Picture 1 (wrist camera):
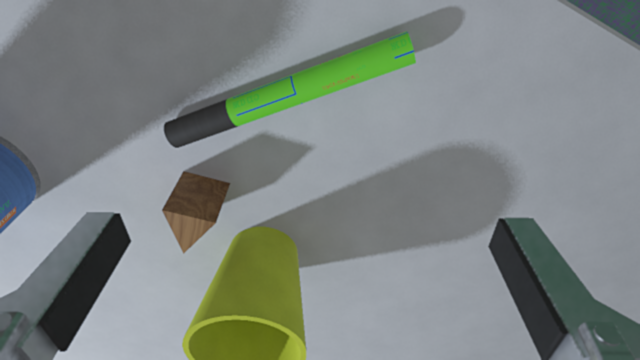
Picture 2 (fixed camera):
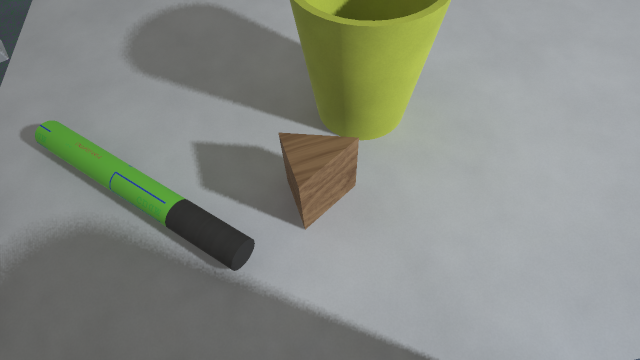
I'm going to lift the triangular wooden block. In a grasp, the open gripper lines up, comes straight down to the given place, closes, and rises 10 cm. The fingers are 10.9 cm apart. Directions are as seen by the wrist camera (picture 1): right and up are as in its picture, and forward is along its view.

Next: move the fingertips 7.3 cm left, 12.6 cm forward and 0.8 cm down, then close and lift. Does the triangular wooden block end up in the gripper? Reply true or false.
true

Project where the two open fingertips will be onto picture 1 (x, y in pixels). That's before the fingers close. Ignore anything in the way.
(113, 214) and (284, 217)
